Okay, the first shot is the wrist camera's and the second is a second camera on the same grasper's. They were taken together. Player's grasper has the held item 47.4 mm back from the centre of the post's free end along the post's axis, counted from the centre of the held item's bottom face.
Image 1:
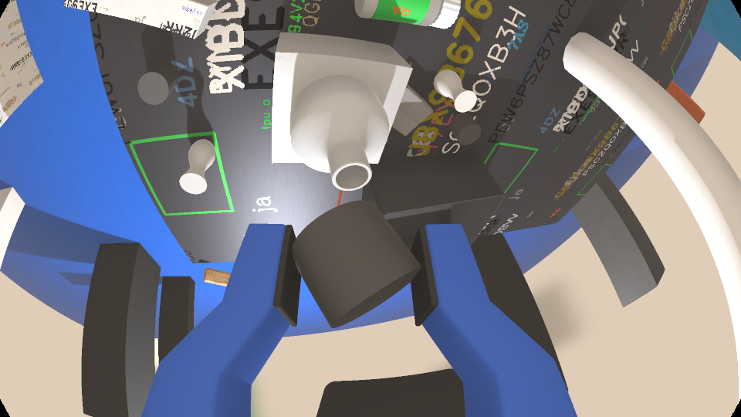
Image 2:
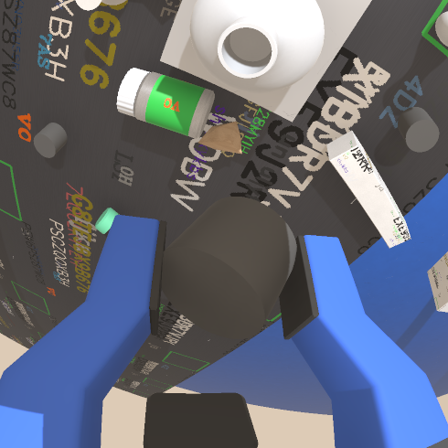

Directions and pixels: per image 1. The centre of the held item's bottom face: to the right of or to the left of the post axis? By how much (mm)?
9.9 mm left
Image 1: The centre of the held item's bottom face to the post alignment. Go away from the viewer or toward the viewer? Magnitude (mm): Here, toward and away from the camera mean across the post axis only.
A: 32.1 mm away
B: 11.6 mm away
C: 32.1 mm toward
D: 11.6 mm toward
A
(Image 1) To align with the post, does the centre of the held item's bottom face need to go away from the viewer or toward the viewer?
Away
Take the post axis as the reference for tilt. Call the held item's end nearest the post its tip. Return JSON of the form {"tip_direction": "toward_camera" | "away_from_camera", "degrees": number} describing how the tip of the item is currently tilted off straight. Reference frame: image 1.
{"tip_direction": "toward_camera", "degrees": 8}
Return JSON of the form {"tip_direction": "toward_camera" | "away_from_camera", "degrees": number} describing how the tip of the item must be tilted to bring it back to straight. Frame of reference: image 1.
{"tip_direction": "away_from_camera", "degrees": 8}
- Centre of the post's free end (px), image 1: (352, 177)
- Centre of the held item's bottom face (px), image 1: (334, 233)
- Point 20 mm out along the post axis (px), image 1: (361, 211)
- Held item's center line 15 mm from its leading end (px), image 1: (366, 282)
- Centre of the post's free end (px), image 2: (246, 51)
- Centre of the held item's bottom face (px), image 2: (248, 241)
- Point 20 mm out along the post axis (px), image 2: (237, 70)
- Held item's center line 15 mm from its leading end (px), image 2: (218, 281)
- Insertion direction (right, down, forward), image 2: [0.15, -0.67, 0.73]
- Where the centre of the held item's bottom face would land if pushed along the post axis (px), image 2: (263, 141)
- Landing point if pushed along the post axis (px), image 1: (316, 127)
